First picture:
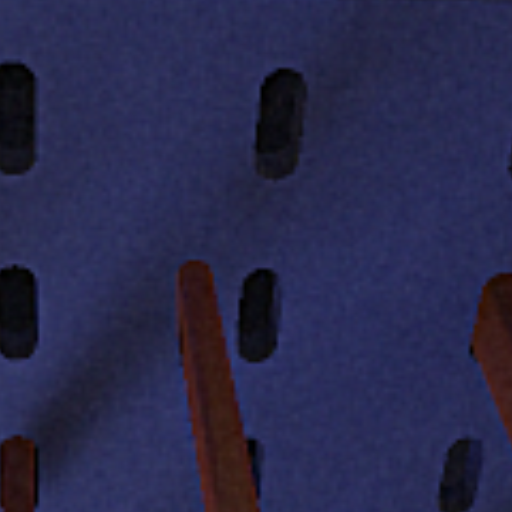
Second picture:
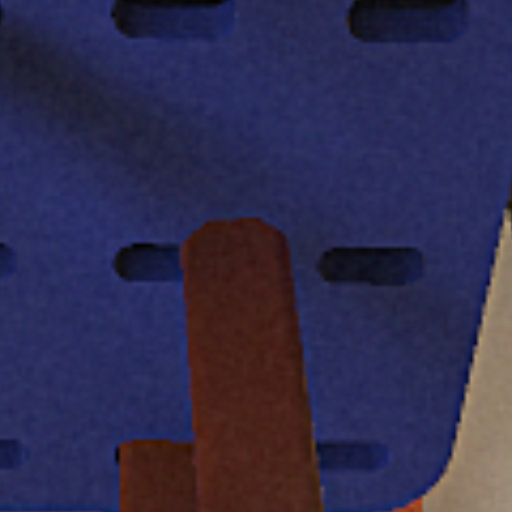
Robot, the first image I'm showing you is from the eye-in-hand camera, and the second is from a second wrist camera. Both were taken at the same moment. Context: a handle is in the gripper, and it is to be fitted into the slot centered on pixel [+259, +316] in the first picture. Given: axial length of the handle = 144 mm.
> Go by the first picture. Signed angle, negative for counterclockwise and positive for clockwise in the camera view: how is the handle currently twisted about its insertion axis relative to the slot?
-4.2°
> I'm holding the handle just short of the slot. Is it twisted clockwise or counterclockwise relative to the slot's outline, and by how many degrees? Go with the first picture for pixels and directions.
Counterclockwise, 4.2 degrees.
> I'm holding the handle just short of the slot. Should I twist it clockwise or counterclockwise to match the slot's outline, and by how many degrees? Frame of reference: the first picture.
Clockwise, 4.2 degrees.
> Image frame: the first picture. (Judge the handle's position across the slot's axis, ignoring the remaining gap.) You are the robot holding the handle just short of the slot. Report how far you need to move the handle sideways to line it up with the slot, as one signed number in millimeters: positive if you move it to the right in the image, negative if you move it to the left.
+8.6 mm
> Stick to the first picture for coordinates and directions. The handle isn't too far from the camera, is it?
No, it isn't.
